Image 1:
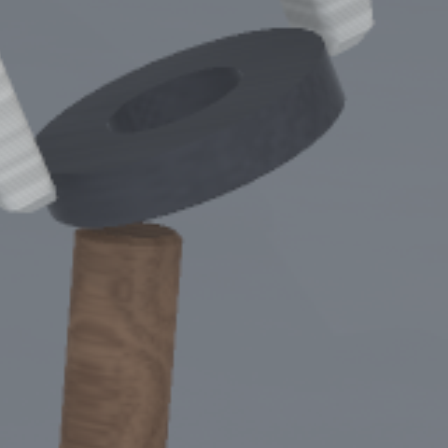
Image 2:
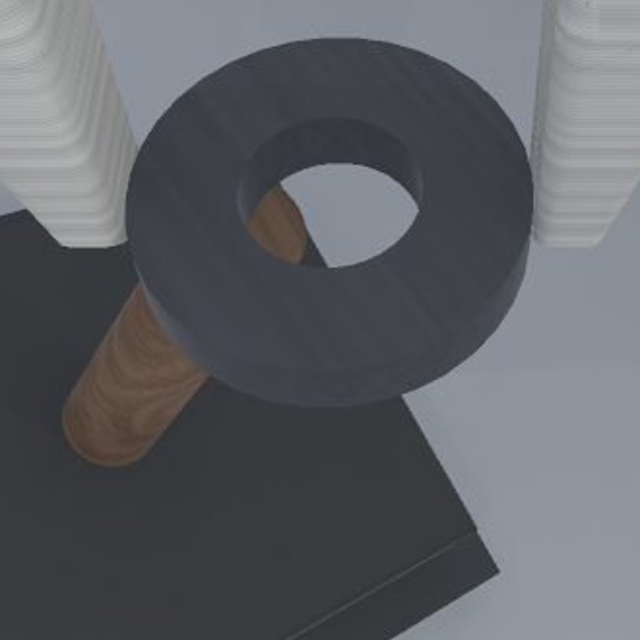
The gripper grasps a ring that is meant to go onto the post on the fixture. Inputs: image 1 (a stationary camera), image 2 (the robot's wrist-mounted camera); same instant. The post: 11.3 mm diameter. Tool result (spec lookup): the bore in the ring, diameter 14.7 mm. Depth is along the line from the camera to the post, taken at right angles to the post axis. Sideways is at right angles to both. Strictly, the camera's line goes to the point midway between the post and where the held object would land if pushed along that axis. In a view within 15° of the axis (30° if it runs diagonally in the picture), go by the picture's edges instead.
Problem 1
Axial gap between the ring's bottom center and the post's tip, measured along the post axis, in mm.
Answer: 8.8 mm
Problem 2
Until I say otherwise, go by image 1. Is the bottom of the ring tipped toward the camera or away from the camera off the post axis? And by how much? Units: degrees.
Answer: away, 10°
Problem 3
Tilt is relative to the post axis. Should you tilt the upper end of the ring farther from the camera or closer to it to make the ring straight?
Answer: farther
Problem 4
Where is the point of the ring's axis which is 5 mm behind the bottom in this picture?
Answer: (178, 111)
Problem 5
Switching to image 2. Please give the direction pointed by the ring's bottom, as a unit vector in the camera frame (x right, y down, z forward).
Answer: [0.00, 0.56, 0.83]
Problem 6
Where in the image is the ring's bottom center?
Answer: (335, 233)
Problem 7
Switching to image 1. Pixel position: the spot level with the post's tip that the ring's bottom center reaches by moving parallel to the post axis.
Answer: (189, 237)
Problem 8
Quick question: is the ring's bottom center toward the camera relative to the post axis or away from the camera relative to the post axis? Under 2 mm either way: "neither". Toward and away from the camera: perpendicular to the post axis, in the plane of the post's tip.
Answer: toward
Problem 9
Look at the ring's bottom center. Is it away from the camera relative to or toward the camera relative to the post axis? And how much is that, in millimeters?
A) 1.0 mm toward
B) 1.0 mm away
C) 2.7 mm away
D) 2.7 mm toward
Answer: D
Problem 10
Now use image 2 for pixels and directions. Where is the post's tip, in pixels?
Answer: (251, 220)
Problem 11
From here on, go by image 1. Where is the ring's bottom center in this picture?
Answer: (196, 154)
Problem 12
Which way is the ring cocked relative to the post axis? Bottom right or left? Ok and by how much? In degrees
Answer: right, 25°
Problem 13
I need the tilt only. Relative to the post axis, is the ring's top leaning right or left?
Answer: left
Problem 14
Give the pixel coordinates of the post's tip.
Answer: (129, 228)
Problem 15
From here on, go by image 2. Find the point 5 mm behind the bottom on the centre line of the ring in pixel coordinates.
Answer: (331, 199)
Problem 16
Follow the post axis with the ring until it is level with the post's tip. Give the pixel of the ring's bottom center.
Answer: (297, 280)
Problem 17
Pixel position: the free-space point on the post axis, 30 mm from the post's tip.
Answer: (392, 19)
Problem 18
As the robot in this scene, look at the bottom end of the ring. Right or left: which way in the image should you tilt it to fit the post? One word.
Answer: left
